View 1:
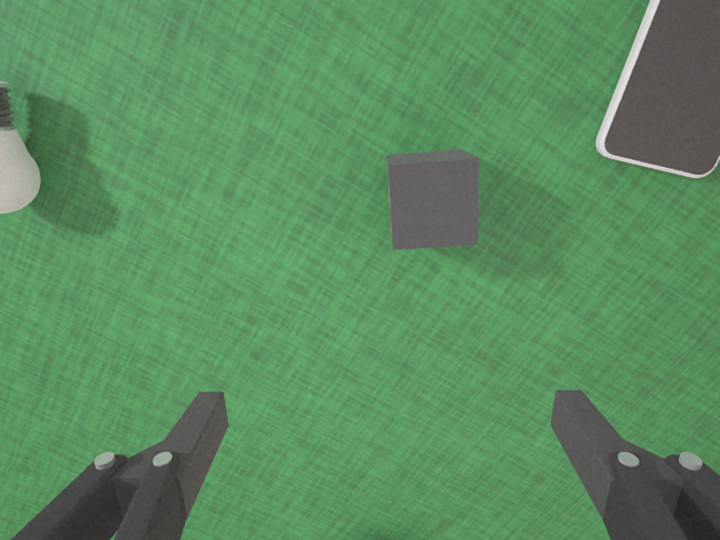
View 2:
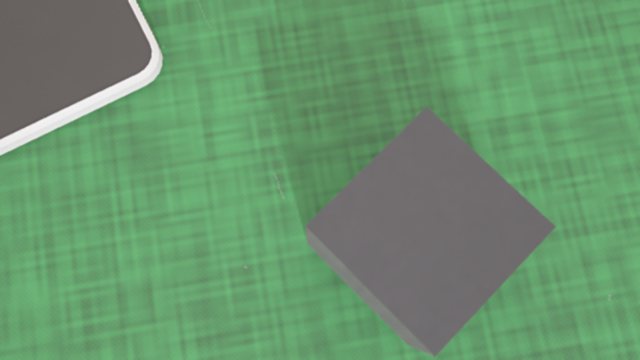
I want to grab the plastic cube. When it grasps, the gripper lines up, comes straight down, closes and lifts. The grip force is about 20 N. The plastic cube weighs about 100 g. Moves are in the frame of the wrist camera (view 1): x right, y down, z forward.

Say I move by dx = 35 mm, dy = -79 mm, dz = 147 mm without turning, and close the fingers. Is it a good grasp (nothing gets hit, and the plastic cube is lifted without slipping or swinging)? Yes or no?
Yes

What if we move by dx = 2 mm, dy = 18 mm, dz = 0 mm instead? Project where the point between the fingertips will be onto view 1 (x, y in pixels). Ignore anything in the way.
(393, 464)

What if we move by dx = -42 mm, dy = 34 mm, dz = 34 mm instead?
(278, 467)

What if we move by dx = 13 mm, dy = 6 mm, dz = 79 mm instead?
(403, 372)

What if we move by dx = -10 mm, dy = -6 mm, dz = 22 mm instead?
(356, 374)
